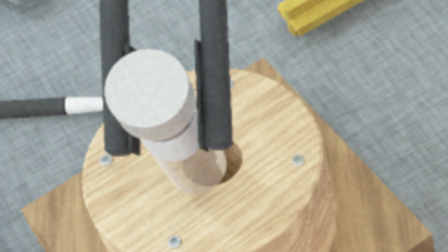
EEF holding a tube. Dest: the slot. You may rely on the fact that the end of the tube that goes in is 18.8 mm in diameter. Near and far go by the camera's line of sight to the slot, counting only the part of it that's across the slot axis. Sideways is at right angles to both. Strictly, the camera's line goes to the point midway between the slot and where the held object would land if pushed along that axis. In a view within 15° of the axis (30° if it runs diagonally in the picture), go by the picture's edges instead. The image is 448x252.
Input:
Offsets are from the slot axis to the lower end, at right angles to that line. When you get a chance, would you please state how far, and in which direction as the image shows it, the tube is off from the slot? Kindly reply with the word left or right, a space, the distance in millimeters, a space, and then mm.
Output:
left 5.1 mm

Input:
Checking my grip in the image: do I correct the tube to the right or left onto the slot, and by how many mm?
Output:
Right, 5.1 mm

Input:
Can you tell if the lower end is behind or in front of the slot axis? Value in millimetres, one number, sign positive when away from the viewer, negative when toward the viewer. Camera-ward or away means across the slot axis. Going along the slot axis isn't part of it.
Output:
-6.5

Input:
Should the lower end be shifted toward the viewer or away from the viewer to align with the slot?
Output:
away

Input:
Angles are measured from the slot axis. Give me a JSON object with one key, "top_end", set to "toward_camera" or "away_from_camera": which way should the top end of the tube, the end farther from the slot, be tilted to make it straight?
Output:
{"top_end": "away_from_camera"}

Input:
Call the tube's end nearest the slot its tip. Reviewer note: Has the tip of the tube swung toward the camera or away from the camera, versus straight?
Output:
The tip has swung 17° away from the camera.
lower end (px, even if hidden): (197, 166)
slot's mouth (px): (212, 161)
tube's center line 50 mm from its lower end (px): (164, 116)
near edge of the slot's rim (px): (220, 184)
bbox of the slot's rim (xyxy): [182, 136, 242, 186]
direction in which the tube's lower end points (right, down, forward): [-0.02, 0.29, 0.96]
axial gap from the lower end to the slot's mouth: 8.6 mm
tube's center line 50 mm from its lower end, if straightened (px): (161, 69)
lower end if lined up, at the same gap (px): (207, 145)
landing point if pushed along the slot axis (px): (202, 181)
